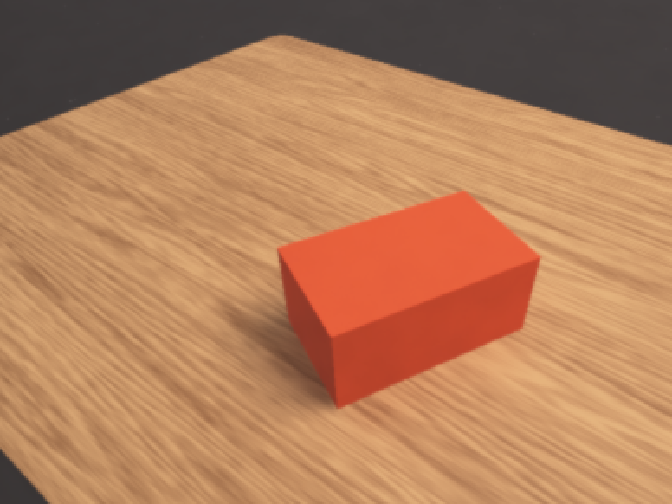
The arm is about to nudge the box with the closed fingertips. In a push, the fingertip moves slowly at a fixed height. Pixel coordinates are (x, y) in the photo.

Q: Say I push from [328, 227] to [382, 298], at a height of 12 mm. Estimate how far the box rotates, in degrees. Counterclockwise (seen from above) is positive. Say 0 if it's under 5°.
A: 14

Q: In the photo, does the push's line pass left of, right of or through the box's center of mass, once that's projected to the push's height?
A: Left of it

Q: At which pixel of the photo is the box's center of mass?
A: [406, 290]
